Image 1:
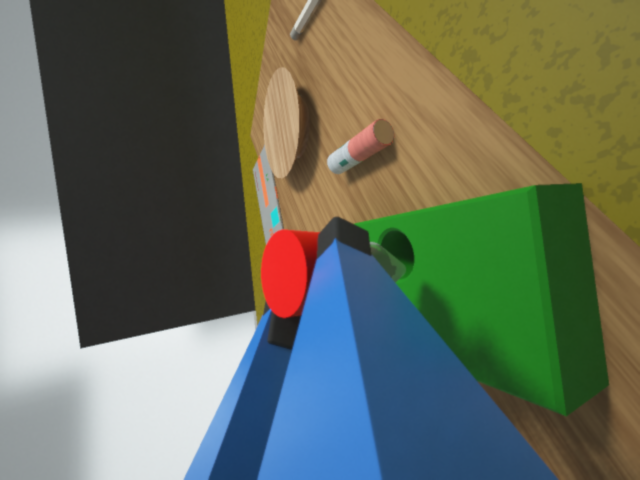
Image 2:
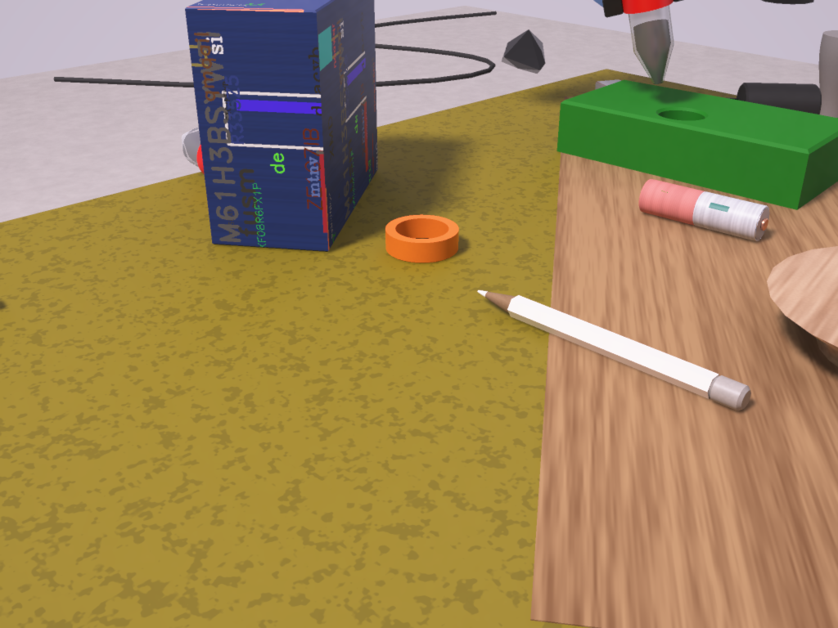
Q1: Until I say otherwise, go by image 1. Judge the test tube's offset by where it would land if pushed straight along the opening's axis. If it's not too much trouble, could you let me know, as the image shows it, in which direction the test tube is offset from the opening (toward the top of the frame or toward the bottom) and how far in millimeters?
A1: Toward the bottom of the frame, 5.9 mm
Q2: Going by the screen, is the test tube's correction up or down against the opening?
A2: The correction is up on the screen.
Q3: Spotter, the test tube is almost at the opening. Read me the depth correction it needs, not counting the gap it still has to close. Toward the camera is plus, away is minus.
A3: -15.3 mm
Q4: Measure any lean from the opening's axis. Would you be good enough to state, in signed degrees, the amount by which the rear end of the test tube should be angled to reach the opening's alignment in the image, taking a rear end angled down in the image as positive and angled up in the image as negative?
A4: +6°
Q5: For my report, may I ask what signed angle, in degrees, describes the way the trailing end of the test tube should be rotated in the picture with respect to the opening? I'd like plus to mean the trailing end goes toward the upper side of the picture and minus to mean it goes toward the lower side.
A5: -6°
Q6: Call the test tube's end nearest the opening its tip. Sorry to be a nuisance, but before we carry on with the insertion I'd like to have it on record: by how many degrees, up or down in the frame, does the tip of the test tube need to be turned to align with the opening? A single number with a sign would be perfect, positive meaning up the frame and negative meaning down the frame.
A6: +6°
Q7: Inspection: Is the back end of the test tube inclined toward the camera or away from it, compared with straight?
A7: The back end is inclined 13° toward the camera.
